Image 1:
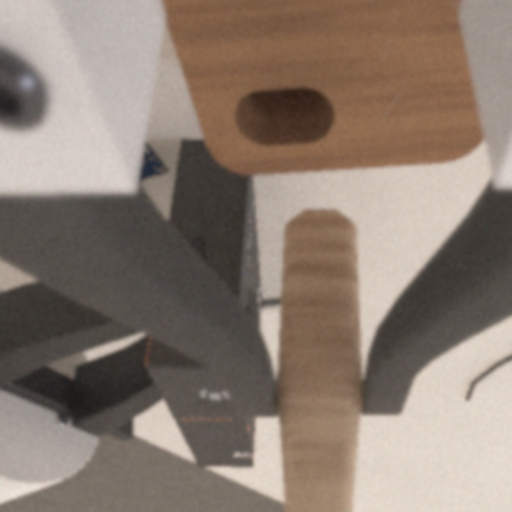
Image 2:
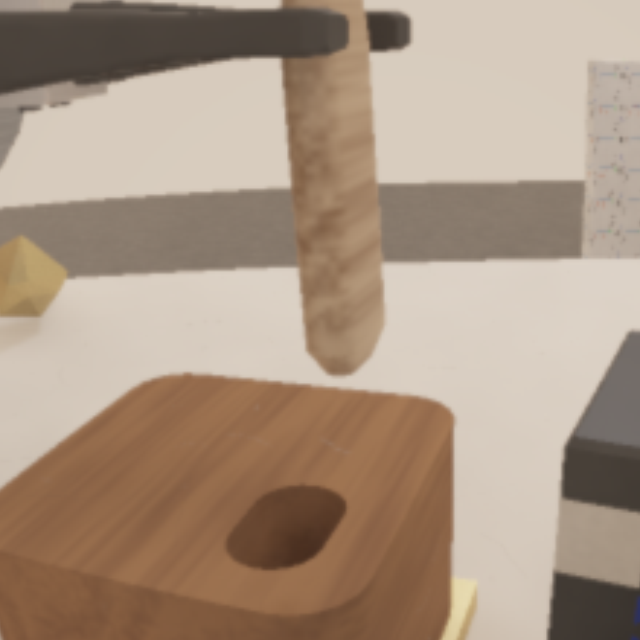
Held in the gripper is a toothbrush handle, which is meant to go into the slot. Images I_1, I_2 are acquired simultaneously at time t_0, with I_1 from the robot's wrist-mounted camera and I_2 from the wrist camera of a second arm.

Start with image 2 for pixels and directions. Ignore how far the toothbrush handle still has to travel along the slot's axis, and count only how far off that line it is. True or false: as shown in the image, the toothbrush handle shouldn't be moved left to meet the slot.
False
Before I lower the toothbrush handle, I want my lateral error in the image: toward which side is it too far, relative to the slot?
The right.
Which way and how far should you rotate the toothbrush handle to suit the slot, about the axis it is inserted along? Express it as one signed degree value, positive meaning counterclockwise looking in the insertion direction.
+4°
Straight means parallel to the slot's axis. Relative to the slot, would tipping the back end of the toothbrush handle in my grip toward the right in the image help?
Yes
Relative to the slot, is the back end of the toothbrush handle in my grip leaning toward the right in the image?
No
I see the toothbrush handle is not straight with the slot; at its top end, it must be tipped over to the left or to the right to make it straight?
It must be tipped to the right.
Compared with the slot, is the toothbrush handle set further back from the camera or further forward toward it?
Further back
